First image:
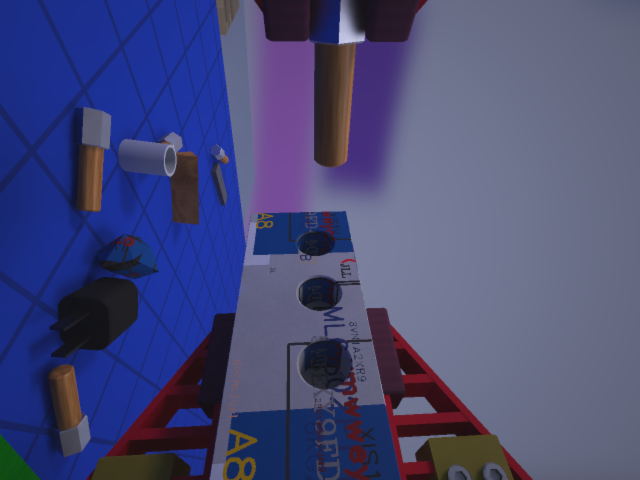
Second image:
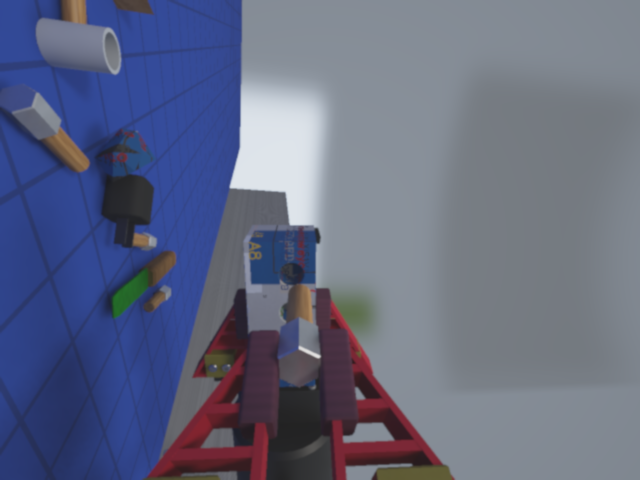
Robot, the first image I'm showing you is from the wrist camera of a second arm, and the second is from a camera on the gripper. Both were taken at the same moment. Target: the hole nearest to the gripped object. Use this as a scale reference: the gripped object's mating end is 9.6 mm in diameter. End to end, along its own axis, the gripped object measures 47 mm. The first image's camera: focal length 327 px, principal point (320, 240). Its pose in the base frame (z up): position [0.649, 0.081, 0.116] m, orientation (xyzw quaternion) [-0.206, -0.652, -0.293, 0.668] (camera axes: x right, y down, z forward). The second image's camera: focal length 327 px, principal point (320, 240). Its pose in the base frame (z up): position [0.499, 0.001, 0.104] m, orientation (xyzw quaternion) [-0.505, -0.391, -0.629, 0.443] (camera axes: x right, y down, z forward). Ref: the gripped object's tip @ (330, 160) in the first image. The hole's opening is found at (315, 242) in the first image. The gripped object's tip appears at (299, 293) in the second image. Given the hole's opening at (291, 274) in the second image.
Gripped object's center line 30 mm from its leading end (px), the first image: (335, 42)
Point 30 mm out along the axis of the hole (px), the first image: (316, 162)
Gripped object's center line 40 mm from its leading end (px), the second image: (299, 352)
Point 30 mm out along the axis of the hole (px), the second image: (289, 302)
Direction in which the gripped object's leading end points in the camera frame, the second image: [-0.06, -0.30, 0.95]
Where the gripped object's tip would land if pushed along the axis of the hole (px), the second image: (299, 268)
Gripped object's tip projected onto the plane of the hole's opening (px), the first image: (327, 235)
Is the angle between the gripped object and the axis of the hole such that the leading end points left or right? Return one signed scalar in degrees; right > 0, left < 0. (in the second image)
0
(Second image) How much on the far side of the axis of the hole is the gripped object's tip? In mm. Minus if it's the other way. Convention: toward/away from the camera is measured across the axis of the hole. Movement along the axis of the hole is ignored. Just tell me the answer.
-3.7
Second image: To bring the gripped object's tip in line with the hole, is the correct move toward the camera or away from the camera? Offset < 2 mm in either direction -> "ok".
Away
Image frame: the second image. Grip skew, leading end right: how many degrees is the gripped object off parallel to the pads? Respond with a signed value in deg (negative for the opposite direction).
0
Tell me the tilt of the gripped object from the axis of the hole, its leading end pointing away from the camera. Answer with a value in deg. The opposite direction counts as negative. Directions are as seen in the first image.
0
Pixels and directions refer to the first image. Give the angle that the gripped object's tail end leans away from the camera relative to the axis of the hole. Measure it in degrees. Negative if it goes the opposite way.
0
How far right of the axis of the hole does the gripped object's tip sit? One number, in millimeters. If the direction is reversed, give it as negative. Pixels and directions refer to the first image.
4.0
